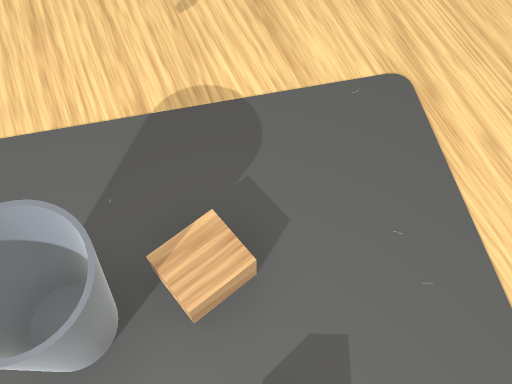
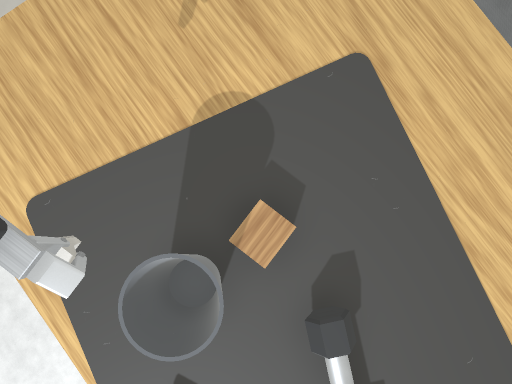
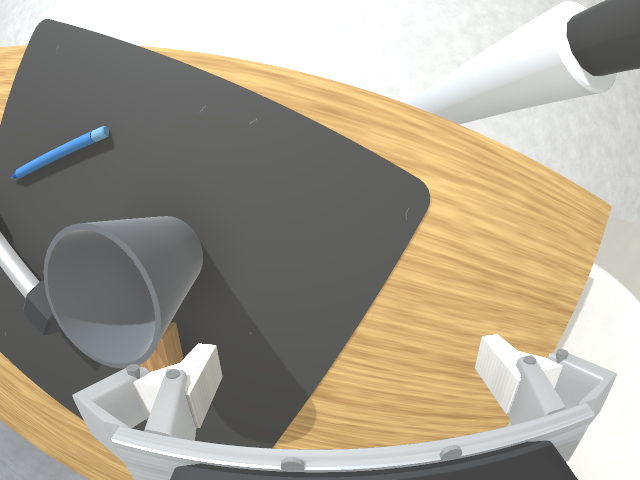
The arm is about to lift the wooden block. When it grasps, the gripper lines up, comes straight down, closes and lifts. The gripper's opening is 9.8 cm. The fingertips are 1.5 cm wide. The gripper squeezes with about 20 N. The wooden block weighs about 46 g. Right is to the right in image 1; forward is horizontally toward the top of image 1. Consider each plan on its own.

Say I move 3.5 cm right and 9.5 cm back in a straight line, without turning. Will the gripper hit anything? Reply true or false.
false

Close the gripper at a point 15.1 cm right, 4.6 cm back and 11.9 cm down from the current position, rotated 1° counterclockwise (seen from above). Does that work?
No

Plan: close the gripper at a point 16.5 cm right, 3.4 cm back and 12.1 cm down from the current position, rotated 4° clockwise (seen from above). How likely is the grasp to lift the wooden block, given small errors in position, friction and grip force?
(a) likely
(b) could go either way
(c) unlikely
c

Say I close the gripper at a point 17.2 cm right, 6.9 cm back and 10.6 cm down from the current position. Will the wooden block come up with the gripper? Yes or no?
No

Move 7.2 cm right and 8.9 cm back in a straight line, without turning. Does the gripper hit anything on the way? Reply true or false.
false

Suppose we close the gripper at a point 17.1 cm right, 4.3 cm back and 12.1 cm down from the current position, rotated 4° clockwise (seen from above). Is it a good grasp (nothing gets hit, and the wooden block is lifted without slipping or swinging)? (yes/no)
yes

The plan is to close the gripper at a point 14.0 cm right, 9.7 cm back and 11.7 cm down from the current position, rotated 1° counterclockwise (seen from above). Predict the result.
A finger hits the cup on the way in.
